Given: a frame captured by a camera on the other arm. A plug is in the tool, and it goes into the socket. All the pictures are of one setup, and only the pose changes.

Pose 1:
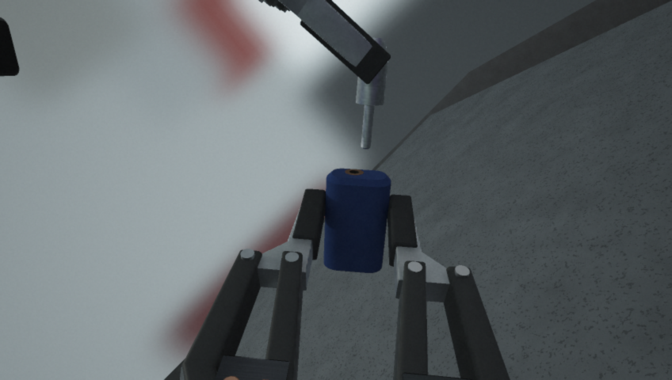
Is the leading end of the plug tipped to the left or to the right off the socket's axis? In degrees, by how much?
left, 1°
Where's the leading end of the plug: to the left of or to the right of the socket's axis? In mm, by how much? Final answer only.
right, 4.0 mm
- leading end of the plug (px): [365, 148]

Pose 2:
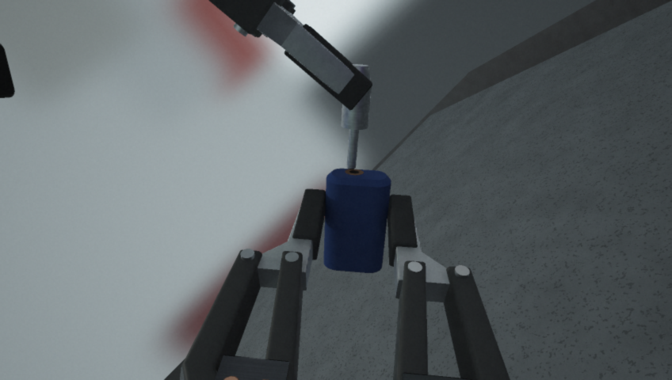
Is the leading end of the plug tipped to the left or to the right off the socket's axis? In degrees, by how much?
left, 1°
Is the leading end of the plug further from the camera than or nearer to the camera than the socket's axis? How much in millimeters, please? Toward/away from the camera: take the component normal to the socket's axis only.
further, 1.8 mm
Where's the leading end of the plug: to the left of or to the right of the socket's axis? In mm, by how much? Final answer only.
left, 1.5 mm
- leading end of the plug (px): [351, 168]

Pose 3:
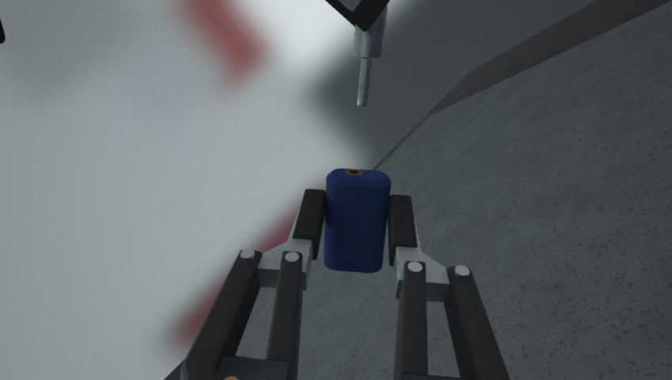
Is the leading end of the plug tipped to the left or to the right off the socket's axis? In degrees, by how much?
left, 2°
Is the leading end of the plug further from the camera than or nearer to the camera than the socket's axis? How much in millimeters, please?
nearer, 0.1 mm
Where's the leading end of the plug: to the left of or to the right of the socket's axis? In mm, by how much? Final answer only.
right, 1.3 mm
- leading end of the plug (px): [361, 106]
